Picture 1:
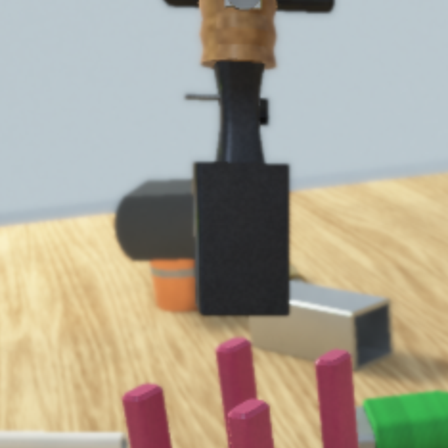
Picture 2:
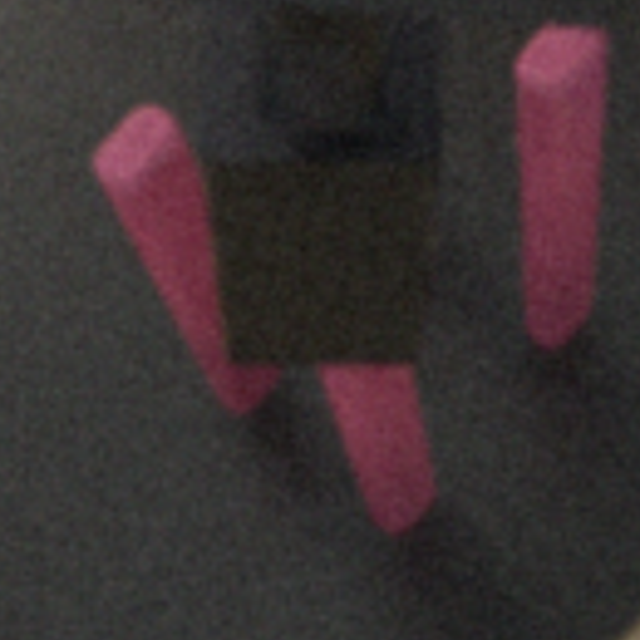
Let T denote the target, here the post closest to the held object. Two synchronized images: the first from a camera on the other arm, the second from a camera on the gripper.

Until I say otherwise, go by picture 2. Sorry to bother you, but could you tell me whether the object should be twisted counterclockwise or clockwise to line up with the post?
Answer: Clockwise
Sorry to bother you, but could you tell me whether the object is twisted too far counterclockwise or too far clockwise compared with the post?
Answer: Counterclockwise
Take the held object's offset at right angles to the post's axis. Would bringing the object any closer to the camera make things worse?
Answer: Yes
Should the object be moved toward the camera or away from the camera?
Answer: away from the camera
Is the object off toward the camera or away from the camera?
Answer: toward the camera
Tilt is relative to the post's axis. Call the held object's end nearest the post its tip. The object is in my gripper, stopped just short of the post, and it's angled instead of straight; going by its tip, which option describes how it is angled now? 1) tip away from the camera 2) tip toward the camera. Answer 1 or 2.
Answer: 2
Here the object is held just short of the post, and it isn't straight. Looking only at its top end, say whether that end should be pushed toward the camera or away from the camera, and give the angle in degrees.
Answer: Toward the camera, 7°
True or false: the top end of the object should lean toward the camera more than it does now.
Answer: True
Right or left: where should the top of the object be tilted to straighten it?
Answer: left
